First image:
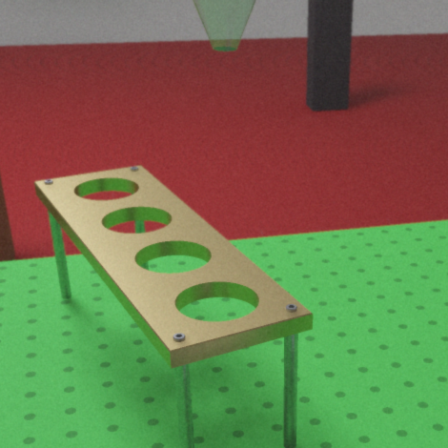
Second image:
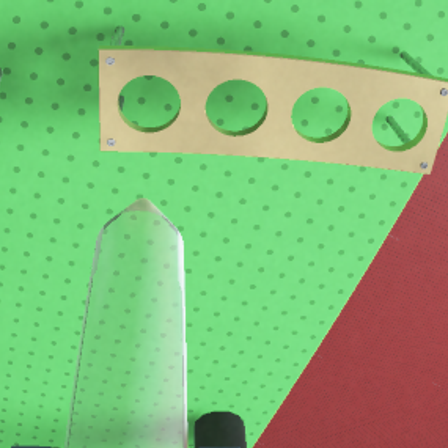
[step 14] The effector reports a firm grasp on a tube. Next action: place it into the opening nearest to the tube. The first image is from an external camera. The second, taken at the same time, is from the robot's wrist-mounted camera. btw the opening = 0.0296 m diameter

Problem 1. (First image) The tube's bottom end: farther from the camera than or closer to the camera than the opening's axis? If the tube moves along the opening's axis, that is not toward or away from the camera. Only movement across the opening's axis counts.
farther
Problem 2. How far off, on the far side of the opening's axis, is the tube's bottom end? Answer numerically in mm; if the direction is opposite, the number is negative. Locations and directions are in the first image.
+3
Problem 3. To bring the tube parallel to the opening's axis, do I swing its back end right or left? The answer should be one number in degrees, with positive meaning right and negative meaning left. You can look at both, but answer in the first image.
-1
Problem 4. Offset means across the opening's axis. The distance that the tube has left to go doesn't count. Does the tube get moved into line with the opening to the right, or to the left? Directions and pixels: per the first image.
left
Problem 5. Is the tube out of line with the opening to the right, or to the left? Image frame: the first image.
right
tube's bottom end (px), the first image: [224, 48]
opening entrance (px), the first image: [217, 300]
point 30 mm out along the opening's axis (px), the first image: [213, 221]
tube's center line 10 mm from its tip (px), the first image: [224, 13]
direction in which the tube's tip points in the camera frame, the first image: [-0.04, 0.85, 0.52]
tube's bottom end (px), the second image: [142, 206]
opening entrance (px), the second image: [149, 104]
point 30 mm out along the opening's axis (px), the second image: [146, 129]
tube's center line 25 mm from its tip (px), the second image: [139, 247]
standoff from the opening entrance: 84 mm
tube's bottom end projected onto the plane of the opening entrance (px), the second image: [149, 116]
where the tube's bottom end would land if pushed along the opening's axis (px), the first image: [233, 296]
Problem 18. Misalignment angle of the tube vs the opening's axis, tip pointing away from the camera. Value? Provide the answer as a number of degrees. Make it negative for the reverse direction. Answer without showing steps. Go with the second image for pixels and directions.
-1
